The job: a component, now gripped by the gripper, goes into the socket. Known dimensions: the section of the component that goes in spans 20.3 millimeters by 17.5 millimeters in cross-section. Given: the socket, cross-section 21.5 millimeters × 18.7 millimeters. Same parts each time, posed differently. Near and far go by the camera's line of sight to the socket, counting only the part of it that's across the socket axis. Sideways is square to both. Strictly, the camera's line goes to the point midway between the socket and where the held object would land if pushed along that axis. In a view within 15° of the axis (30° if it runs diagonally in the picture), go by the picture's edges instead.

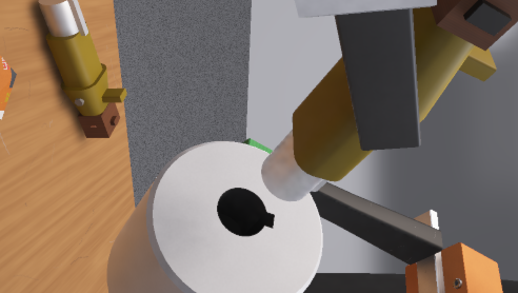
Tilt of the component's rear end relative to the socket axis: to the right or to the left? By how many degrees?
0°

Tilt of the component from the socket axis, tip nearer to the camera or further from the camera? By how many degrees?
3° nearer

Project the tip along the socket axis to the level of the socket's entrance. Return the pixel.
(249, 214)

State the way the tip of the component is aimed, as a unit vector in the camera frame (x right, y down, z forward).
[-0.59, 0.59, 0.55]

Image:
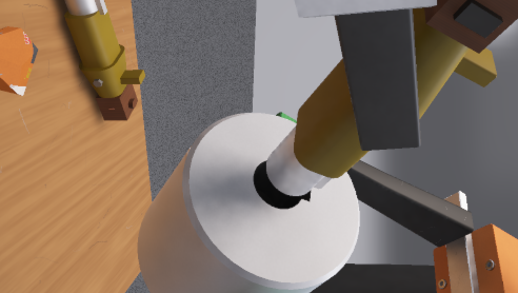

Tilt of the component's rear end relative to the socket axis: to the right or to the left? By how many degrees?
0°

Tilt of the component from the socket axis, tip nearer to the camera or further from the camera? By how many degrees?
0°

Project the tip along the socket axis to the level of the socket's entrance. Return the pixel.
(279, 183)

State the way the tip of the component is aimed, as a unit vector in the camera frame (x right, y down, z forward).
[-0.57, 0.56, 0.60]

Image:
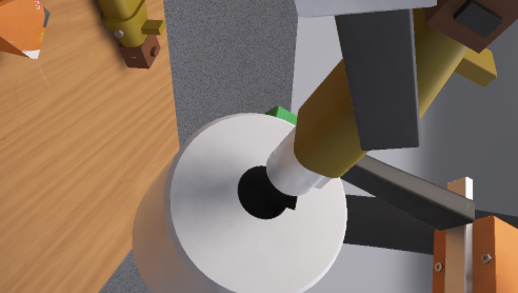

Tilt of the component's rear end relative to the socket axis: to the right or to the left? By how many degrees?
2° right

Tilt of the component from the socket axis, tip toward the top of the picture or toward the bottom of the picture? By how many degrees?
11° down

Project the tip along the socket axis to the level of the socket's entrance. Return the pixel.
(275, 183)

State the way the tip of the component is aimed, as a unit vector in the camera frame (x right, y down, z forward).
[-0.57, 0.56, 0.60]

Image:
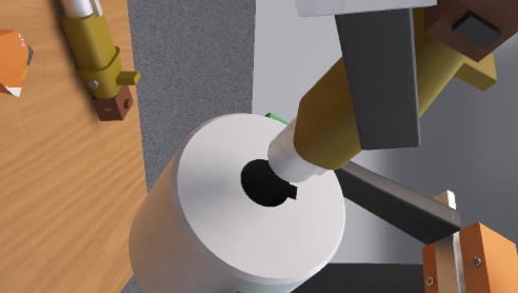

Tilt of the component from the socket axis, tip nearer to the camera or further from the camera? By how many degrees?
4° further

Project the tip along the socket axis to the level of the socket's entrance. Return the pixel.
(271, 179)

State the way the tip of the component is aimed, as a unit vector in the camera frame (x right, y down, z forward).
[-0.57, 0.49, 0.66]

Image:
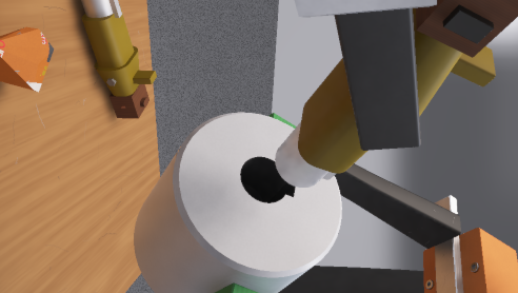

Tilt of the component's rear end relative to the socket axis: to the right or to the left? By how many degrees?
1° left

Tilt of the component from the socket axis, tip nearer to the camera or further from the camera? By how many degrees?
4° further

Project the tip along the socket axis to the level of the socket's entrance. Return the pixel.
(273, 190)

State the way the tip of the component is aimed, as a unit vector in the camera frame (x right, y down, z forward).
[-0.52, 0.53, 0.67]
